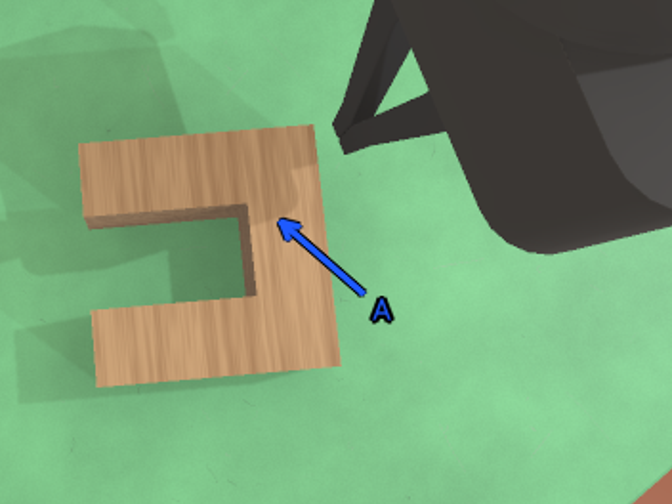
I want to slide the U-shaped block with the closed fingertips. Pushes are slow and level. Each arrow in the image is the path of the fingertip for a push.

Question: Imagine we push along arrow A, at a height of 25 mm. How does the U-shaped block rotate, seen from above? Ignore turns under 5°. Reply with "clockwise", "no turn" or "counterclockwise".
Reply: counterclockwise
